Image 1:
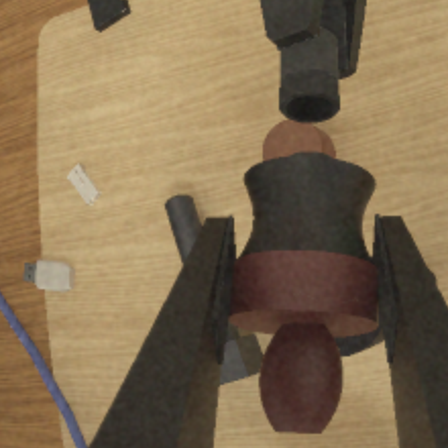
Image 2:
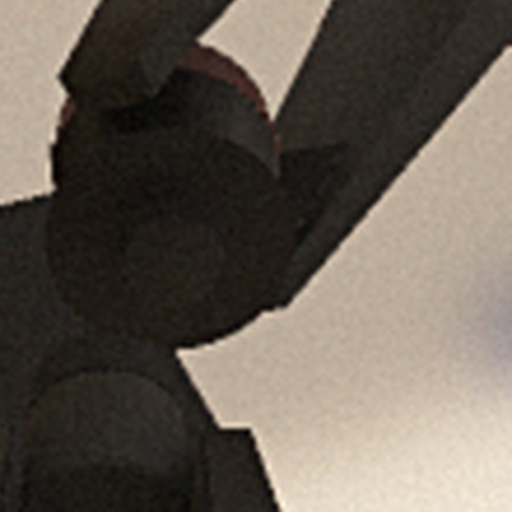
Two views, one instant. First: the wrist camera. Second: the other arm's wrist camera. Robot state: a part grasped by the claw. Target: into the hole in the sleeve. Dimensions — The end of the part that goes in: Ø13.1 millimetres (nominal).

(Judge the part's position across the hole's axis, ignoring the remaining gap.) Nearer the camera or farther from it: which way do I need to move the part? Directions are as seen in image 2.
Farther from it.

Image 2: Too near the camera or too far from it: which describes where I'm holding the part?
Too near the camera.

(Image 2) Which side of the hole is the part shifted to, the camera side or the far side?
The camera side, 4.3 mm.

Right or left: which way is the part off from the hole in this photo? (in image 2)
It's off to the right.

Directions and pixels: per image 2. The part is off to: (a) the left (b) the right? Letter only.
b

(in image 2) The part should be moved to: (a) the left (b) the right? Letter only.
a

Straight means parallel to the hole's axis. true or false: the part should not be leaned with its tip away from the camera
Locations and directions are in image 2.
false
